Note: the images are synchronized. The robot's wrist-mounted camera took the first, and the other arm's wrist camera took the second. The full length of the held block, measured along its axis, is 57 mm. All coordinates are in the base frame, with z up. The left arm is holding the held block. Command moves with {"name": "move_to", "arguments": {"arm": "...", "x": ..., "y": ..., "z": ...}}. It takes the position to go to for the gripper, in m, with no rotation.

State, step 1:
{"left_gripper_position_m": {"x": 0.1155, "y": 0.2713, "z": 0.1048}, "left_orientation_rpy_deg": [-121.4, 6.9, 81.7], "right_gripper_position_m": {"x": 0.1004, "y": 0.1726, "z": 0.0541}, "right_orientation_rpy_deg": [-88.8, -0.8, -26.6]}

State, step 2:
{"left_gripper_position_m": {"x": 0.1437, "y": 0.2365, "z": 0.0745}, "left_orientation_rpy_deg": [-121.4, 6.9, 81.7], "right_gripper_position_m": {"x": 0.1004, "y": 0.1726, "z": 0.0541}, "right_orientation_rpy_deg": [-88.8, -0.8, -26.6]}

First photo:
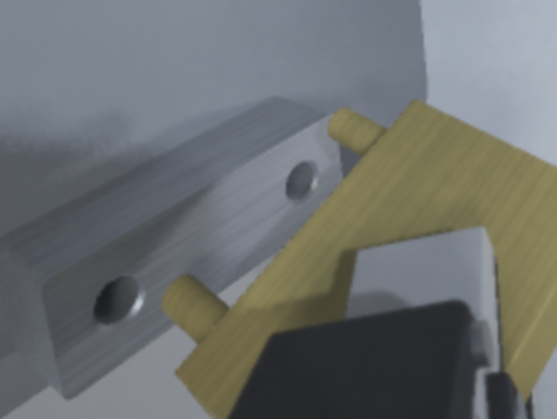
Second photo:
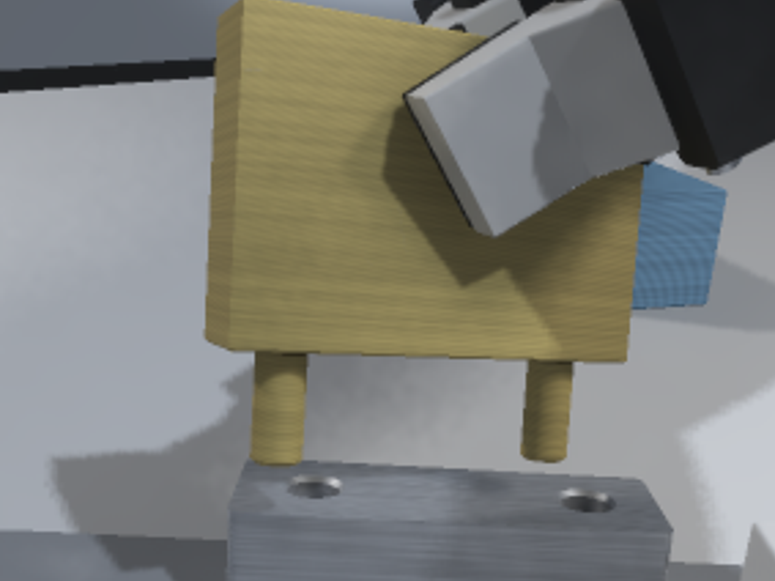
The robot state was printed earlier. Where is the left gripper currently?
{"x": 0.1437, "y": 0.2365, "z": 0.0745}
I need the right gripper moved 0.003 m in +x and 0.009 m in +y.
{"name": "move_to", "arguments": {"arm": "right", "x": 0.1034, "y": 0.1816, "z": 0.0541}}
